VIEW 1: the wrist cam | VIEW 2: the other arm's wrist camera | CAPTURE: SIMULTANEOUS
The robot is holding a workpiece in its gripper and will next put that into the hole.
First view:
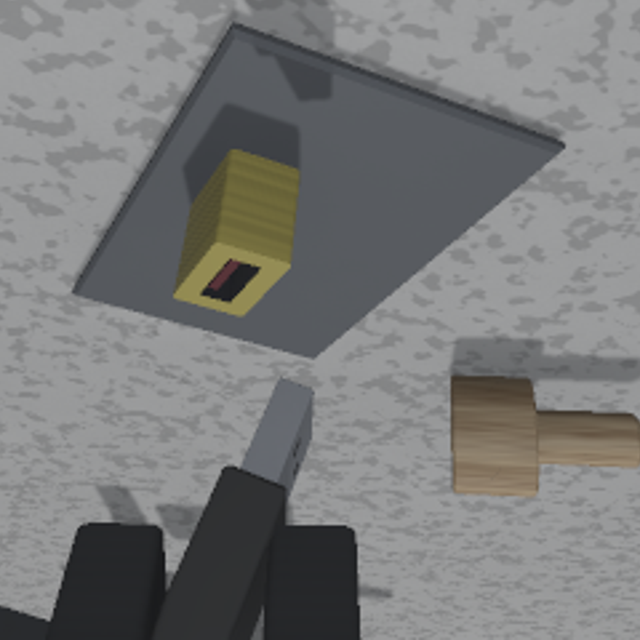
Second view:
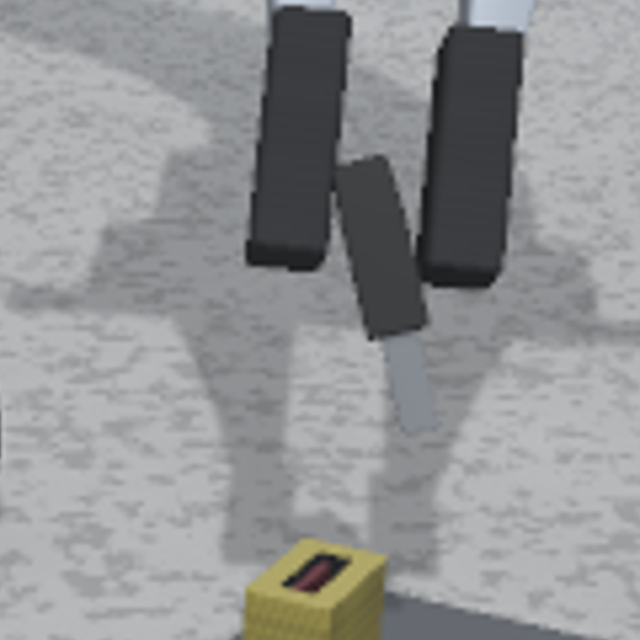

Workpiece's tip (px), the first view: (296, 408)
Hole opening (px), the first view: (229, 281)
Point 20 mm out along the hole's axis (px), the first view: (207, 429)
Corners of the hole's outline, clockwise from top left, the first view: (229, 258), (262, 268), (230, 303), (199, 294)
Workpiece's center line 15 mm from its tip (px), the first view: (246, 530)
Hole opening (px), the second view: (317, 572)
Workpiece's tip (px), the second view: (418, 421)
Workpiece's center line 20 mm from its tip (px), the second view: (381, 259)
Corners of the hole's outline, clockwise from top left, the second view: (278, 586), (319, 551), (355, 559), (315, 595)
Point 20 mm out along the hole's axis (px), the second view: (327, 416)
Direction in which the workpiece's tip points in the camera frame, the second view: [0.24, 0.95, 0.20]
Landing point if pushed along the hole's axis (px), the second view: (407, 562)
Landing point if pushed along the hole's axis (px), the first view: (308, 271)
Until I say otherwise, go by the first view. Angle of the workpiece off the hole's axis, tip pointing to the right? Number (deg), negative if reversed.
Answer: 17
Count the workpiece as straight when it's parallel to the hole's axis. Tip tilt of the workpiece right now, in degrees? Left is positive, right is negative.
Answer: -17°
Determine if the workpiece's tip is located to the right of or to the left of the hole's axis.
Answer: Right
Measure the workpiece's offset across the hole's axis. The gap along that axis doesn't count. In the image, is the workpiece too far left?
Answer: No
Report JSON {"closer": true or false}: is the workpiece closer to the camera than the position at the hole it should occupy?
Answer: {"closer": true}
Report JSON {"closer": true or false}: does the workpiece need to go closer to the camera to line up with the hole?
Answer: {"closer": false}
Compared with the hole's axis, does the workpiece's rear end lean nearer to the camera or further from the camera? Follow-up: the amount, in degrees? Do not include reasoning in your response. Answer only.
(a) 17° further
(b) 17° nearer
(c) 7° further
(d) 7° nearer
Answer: d
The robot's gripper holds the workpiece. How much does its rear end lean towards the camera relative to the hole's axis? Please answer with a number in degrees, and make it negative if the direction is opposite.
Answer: 7
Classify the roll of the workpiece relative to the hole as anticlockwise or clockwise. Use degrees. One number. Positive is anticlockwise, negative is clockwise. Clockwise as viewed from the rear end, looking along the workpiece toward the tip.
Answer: 25
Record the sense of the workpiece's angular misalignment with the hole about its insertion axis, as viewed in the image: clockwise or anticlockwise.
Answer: anticlockwise
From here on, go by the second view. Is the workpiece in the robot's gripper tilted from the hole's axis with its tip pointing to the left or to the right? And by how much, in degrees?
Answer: Right, 17°
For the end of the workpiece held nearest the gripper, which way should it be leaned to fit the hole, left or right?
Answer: right
